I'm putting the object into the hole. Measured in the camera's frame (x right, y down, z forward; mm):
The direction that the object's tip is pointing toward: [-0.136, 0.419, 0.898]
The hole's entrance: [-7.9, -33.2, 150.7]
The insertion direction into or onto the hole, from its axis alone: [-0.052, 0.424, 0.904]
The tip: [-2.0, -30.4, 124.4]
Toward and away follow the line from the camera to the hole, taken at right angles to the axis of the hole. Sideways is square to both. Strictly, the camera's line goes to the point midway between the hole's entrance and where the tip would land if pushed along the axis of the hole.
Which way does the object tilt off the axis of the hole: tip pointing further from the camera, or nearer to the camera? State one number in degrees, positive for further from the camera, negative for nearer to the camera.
0
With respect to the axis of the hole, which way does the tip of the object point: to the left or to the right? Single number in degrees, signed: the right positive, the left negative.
-5
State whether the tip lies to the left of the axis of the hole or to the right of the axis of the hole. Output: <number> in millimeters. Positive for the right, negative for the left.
4.9
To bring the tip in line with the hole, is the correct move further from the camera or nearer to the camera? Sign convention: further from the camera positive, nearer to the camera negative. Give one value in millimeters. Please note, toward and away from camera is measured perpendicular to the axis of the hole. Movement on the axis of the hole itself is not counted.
13.7
